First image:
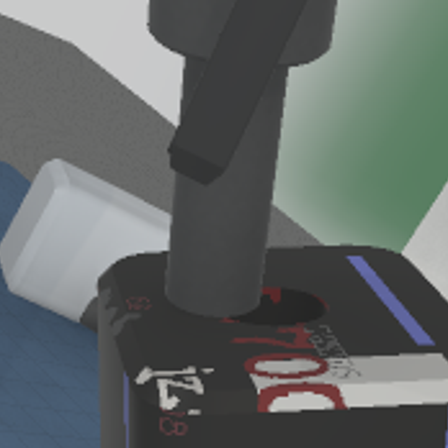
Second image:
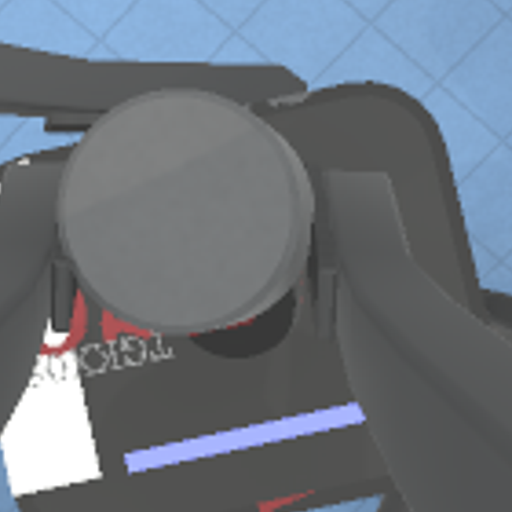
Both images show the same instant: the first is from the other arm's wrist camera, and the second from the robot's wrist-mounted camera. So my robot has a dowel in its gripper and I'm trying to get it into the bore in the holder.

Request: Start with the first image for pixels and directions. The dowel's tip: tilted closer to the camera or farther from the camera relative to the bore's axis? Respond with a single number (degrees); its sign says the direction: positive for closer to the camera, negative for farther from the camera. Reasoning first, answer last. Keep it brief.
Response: Tip at (212, 295)
10 mm back along its center line: (224, 181)
If it were straight, that would be at (214, 175)
The difference has a component of 4.0 px closer to the camera
At about 3.23 px/mm, that's 4.0 / 3.23 = 1.2 mm
Its tail end leans asin(1.2 / 10) = 7° that way, so its tip points farther from the camera
Answer: -7
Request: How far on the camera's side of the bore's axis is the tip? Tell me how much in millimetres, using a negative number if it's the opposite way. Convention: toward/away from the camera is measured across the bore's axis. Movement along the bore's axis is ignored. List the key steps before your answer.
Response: Tip at (212, 295), bore at (270, 305)
Gap along the axis ≈ 0.7 mm
Pushed straight in, it lands at (212, 303)
Its miss has a component of 1.1 px farther from the camera
Scale that way ≈ 3.97 px/mm
Offset = 1.1 / 3.97 = 0.3 mm
Answer: -0.3
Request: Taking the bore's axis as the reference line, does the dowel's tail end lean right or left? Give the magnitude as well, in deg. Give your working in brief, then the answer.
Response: Tip at (212, 295)
10 mm back along its center line: (224, 181)
If it were straight, that would be at (214, 175)
The difference has a component of 10.1 px right
At about 12.58 px/mm, that's 10.1 / 12.58 = 0.8 mm
Its tail end leans asin(0.8 / 10) = 5° that way, so its tip points left
Answer: 5 degrees right
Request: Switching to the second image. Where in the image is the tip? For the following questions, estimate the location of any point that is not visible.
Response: (238, 224)
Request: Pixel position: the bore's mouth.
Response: (236, 291)
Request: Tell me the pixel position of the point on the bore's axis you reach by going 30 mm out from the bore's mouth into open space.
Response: (248, 253)
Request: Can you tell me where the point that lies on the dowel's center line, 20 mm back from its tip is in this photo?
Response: (206, 217)
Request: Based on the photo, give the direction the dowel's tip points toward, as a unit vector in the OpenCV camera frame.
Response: [0.16, 0.03, 0.99]
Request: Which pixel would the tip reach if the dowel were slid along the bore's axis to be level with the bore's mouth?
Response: (238, 225)
